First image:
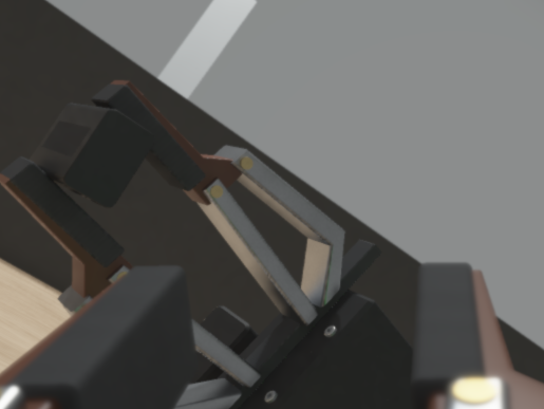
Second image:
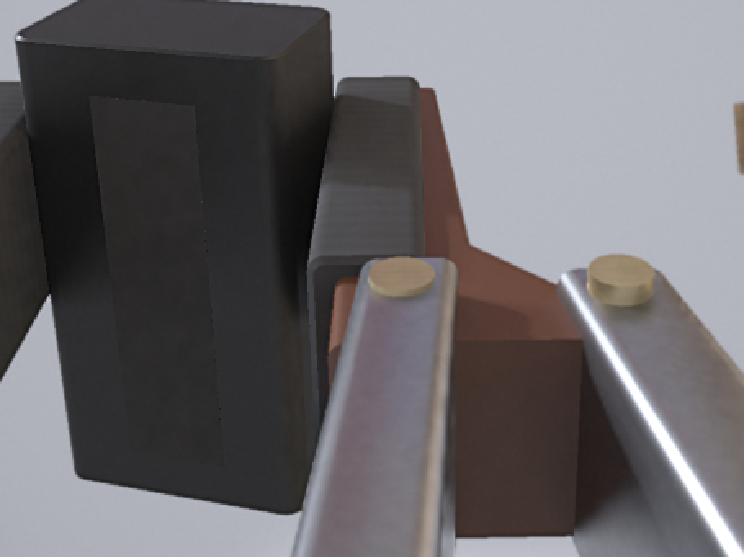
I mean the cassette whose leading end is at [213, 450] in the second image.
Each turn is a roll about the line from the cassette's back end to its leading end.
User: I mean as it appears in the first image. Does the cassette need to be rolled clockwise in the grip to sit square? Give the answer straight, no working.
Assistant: yes
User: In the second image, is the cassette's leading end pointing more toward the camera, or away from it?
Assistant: away
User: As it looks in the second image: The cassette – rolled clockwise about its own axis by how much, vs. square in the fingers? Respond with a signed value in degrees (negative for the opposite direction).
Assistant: 15
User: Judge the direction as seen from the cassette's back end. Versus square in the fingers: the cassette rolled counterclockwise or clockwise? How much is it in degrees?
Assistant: clockwise, 15 degrees
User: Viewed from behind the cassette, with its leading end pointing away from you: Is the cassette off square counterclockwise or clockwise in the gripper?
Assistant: clockwise
